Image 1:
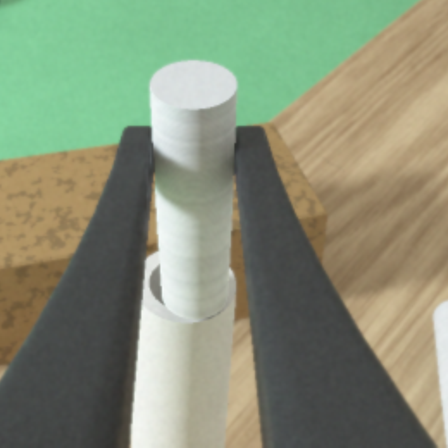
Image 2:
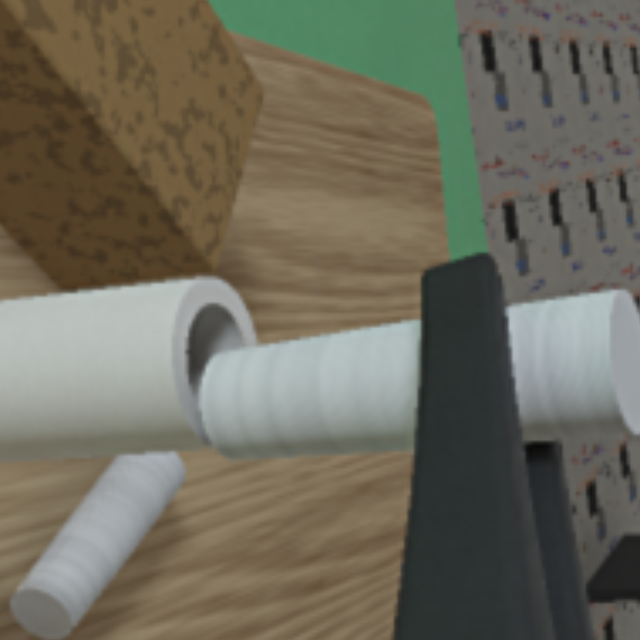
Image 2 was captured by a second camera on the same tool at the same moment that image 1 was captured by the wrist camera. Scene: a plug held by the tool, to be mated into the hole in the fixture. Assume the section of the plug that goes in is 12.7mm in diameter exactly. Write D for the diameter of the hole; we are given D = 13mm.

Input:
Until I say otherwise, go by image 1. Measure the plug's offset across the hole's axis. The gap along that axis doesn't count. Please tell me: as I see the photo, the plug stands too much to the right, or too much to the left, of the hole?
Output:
Too much to the right

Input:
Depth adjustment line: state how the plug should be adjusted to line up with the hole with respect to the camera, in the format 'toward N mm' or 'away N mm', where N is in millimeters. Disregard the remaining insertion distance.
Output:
away 5 mm

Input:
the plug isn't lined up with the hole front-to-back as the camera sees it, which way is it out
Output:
forward, toward the camera

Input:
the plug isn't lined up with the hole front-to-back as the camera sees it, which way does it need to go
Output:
back, away from the camera

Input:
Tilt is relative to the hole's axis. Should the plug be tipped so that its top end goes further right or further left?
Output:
right

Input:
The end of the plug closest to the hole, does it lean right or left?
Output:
It leans right.

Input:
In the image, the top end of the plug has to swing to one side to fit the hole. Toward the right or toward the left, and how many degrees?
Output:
Toward the right, 2°
